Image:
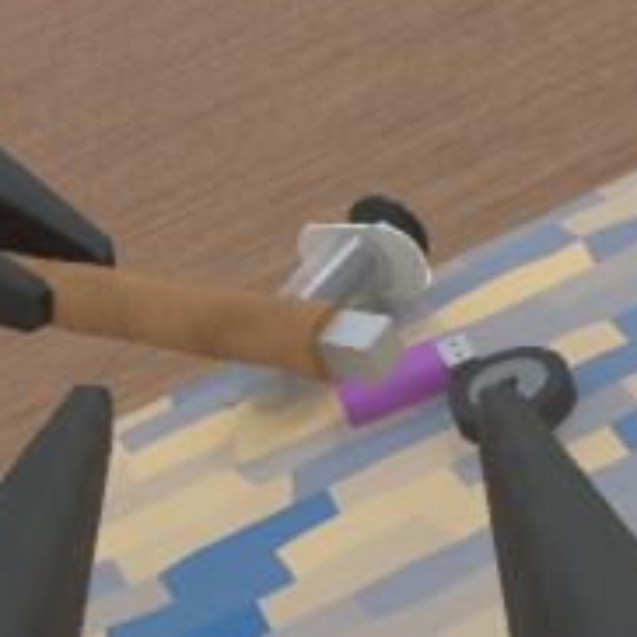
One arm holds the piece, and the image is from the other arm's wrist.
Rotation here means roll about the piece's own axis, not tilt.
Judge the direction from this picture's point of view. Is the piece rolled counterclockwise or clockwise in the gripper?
counterclockwise
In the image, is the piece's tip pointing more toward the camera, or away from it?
toward
